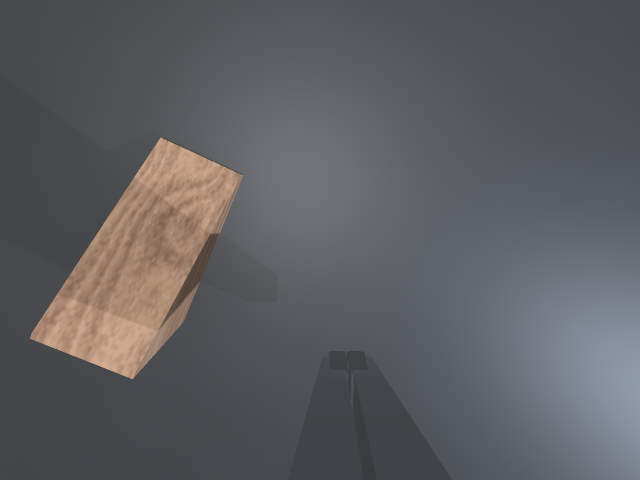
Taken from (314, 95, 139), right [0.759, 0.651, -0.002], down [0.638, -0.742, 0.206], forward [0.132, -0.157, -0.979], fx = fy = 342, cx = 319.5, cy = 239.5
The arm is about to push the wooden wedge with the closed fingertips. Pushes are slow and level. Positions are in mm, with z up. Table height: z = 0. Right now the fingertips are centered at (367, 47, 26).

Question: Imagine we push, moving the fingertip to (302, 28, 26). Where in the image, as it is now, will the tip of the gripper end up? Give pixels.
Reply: (169, 292)

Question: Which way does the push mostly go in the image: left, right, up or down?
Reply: left

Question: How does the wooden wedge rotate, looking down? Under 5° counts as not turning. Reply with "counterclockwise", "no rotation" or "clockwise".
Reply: no rotation

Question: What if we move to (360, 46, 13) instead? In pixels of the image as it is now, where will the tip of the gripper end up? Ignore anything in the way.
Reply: (327, 338)

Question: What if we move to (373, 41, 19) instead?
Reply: (344, 375)

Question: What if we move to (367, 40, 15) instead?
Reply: (331, 360)
